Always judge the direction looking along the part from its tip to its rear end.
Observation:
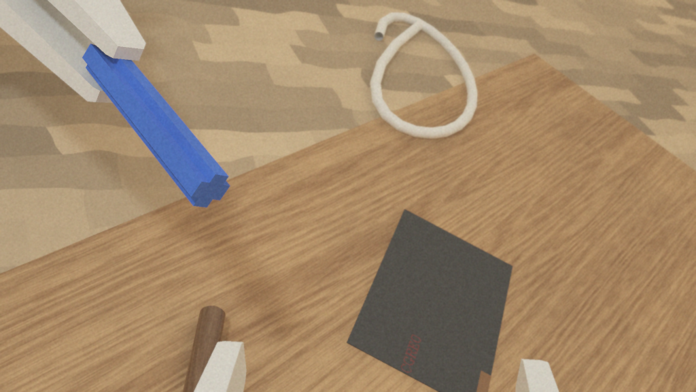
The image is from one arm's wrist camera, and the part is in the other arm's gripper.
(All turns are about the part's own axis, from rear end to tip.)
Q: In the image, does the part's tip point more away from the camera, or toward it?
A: toward

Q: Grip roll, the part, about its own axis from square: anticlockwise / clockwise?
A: clockwise
